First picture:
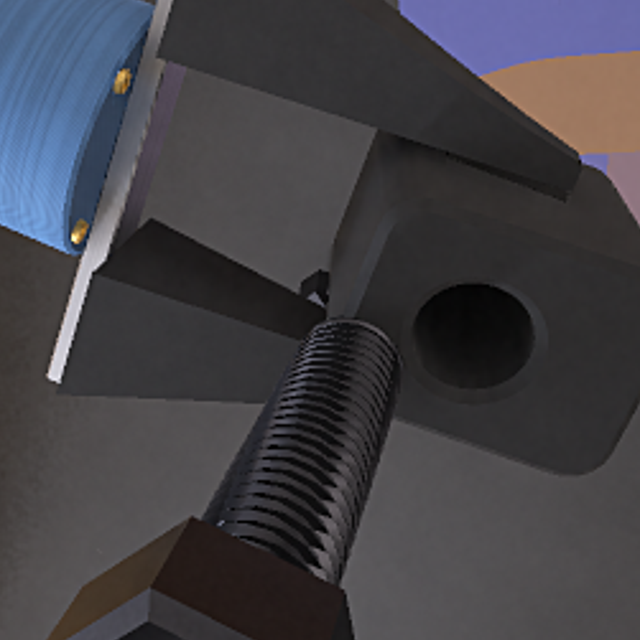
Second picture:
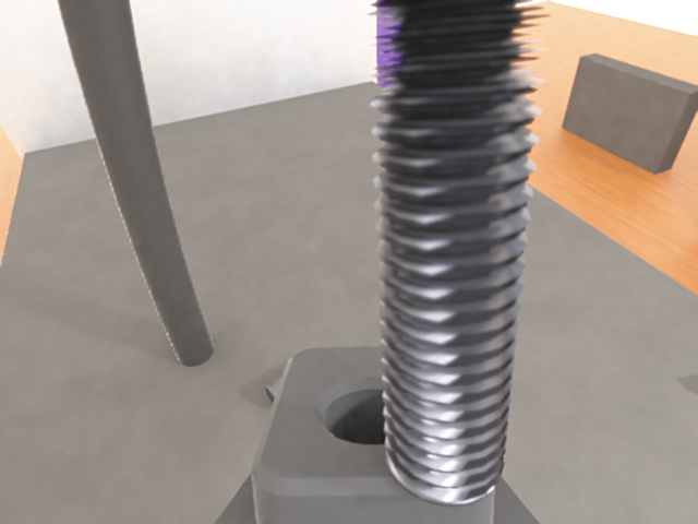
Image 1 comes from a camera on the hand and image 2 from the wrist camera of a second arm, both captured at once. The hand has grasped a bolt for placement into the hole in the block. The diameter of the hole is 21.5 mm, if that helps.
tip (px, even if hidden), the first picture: [350, 365]
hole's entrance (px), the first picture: [473, 342]
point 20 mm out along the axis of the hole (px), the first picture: [485, 401]
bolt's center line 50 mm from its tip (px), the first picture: [286, 512]
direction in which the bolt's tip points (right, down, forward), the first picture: [0.32, -0.25, 0.91]
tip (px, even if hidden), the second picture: [443, 458]
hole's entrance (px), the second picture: [373, 406]
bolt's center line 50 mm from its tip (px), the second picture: [451, 168]
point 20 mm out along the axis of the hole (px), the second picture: [371, 318]
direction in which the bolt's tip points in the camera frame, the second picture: [0.07, 0.91, 0.42]
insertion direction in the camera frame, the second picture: [0.04, 0.97, 0.25]
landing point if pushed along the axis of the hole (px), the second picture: [443, 466]
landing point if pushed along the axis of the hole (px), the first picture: [350, 360]

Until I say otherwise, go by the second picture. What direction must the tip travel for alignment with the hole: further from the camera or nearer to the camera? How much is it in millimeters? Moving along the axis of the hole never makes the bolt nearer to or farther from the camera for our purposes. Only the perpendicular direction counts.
further, 17.9 mm

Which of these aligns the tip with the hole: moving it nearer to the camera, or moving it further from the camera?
further

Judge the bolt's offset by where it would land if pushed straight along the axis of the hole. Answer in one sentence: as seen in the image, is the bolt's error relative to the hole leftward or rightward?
Its error is rightward.

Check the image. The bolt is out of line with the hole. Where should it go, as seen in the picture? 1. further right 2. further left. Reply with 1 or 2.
2

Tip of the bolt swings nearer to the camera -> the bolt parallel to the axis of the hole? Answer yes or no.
yes

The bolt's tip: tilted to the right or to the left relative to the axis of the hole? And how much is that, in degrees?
0°

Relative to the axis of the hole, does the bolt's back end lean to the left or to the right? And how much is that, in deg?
0°

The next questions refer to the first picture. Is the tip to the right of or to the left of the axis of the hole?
left

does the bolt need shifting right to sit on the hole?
yes
